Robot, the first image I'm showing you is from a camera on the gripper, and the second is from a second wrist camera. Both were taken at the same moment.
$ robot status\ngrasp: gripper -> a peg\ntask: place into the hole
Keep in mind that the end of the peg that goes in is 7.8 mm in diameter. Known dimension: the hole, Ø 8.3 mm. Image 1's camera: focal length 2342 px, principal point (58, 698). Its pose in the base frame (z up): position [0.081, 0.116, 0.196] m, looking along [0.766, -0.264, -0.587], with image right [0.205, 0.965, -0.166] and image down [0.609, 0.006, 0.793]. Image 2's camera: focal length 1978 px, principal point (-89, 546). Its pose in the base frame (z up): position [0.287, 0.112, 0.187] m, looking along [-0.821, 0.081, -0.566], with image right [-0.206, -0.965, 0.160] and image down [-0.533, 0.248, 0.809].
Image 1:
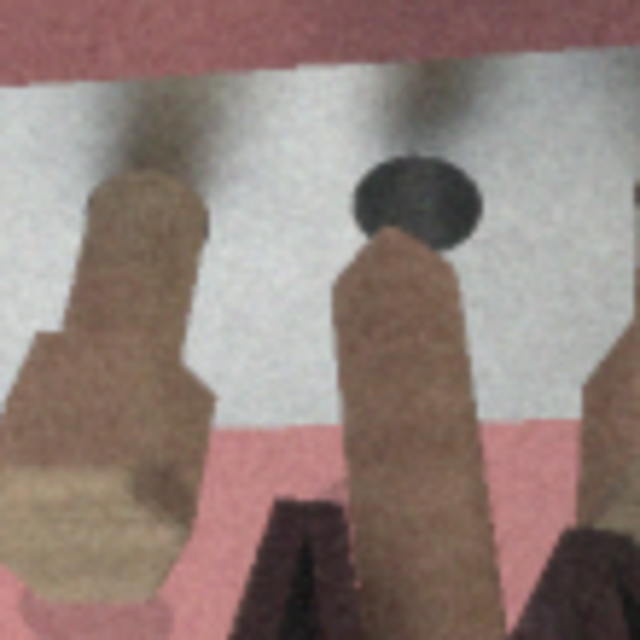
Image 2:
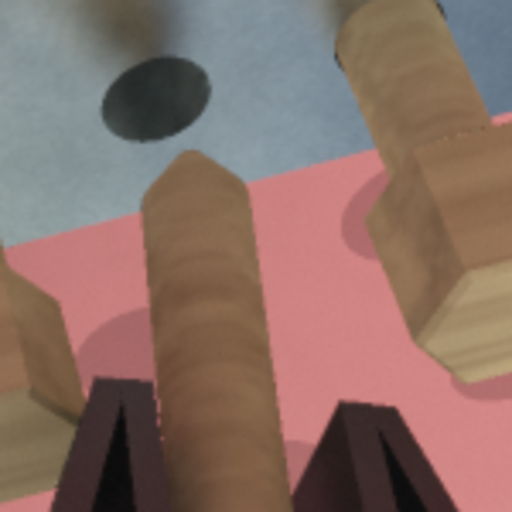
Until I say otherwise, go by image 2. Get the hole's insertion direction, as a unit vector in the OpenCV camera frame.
[-0.16, -0.81, 0.57]
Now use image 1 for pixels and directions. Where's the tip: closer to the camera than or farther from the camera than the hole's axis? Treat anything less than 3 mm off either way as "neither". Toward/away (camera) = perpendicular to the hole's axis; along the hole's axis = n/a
neither
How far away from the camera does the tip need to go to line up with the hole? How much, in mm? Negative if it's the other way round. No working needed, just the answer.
2
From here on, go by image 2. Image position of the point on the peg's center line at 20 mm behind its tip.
(213, 366)
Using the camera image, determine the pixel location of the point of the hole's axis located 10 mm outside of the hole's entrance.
(188, 196)
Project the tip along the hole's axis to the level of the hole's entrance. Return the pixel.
(174, 113)
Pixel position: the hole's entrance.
(156, 100)
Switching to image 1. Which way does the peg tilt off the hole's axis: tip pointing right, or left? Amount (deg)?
9° left
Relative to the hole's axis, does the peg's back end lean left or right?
right
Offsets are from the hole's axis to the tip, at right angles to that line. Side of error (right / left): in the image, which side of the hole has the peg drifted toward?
Left
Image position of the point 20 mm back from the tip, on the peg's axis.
(416, 485)
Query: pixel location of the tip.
(388, 239)
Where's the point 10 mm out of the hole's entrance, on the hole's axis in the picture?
(404, 316)
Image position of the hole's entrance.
(416, 206)
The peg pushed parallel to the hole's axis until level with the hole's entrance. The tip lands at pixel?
(395, 186)
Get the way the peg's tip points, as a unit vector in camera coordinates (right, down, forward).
[0.00, -0.81, 0.58]
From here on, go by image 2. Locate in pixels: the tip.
(190, 159)
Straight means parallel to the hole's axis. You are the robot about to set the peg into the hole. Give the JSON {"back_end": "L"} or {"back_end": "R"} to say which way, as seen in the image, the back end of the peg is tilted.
{"back_end": "L"}
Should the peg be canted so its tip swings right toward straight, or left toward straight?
Left
